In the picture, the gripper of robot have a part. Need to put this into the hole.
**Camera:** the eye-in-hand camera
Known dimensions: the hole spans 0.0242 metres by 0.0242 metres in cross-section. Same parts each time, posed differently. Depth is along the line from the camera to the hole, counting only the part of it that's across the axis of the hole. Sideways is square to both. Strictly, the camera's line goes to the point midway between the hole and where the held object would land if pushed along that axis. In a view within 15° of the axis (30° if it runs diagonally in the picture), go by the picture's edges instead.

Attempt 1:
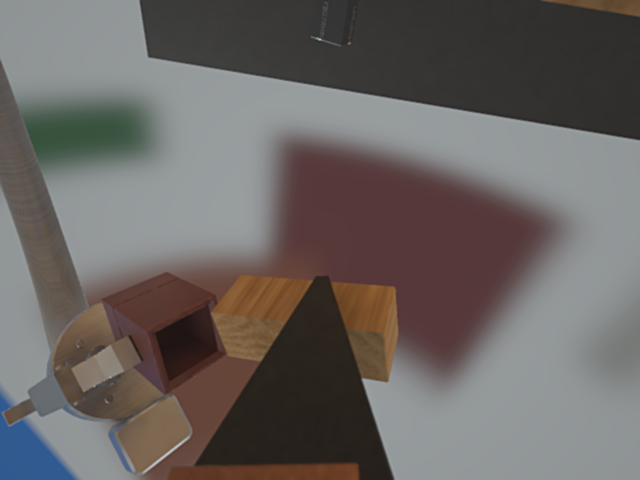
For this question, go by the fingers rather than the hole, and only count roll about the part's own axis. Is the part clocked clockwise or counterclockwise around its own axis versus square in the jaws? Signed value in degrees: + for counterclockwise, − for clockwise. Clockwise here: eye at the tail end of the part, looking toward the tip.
10

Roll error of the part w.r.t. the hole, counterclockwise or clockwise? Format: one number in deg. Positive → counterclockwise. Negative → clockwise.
10

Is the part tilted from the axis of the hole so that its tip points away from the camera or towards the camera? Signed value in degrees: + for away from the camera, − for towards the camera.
-12
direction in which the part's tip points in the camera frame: [-0.94, -0.03, 0.35]

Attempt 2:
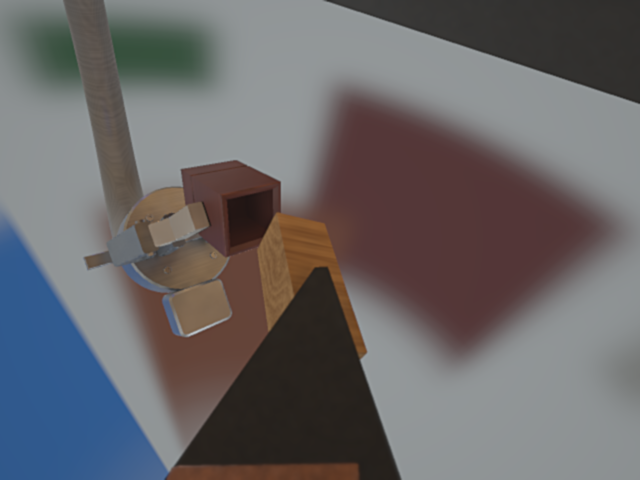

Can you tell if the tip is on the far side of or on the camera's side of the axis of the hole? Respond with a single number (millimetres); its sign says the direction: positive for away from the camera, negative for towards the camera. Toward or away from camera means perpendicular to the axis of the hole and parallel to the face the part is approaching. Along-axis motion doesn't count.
7.1

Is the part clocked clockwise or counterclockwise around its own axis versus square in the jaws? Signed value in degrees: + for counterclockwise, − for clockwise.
-27

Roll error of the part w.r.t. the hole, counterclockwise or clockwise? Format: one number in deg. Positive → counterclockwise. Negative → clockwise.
-17

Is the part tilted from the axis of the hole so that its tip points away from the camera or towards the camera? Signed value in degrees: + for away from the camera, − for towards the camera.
9
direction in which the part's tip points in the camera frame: [-0.21, -0.69, 0.69]

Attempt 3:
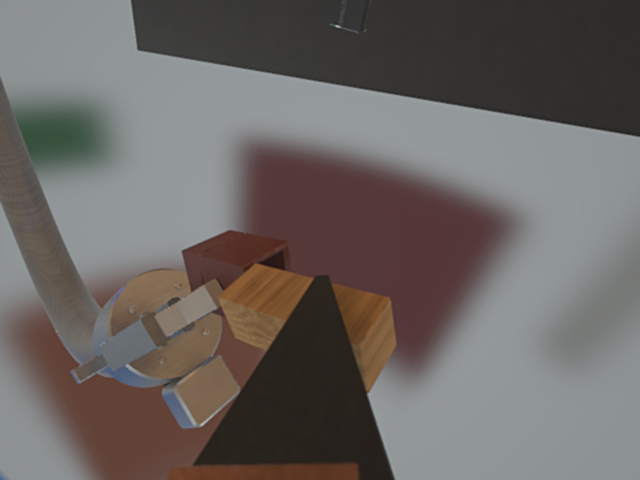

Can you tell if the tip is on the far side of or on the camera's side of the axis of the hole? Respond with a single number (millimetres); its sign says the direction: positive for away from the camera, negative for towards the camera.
-14.7

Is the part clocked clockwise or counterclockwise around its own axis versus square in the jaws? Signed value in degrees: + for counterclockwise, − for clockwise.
12

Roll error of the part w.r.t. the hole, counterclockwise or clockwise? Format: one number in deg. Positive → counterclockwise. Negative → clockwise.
12

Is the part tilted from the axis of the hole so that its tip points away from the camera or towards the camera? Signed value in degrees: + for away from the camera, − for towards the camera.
0
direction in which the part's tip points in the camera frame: [-0.82, -0.15, 0.56]
